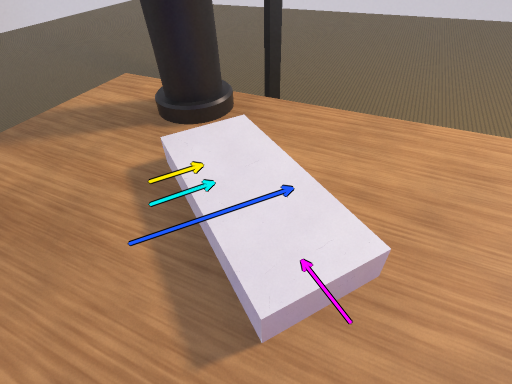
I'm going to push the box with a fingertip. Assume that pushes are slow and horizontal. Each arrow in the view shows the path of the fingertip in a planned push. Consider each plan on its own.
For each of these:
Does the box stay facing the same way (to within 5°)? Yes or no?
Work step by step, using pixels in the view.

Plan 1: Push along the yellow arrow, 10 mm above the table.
Center of mass: (250, 194)
Path: (150, 181) to (201, 165)
Looking along the push, its line passes 55 mm left of the center of mass.
Pushing on the left turns it clockwise.
Answer: No

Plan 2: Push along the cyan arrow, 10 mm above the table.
Center of mass: (250, 194)
Path: (150, 204) to (212, 182)
Looking along the push, its line passes 29 mm left of the center of mass.
Pushing on the left turns it clockwise.
Answer: No
